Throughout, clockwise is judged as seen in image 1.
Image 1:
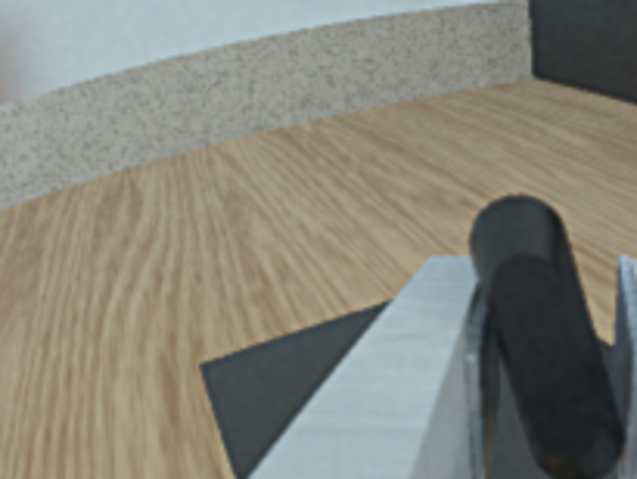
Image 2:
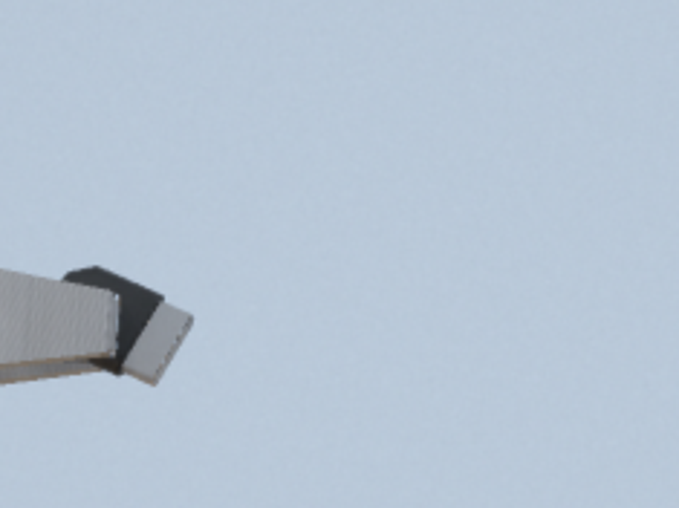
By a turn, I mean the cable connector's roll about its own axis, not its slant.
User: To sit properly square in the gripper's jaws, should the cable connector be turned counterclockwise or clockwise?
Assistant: clockwise
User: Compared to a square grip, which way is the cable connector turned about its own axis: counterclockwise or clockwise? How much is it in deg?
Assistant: counterclockwise, 17°
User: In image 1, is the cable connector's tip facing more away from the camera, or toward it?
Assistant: away
